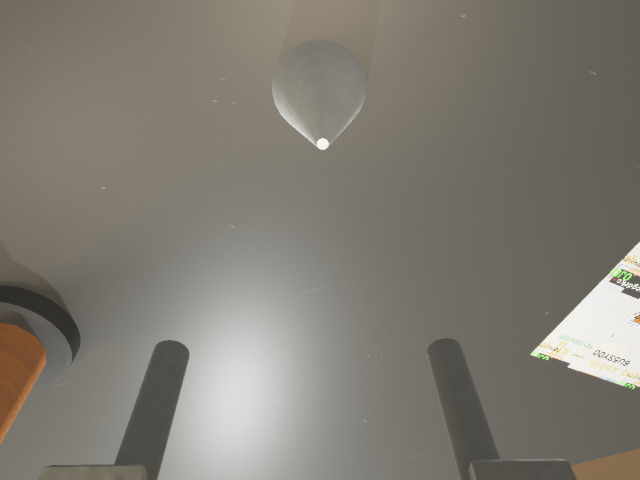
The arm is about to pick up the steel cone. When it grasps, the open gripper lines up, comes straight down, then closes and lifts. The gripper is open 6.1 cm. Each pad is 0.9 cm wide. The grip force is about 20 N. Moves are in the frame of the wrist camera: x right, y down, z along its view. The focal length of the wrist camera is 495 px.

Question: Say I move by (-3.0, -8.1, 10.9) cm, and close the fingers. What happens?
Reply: A finger hits the steel cone on the way in.
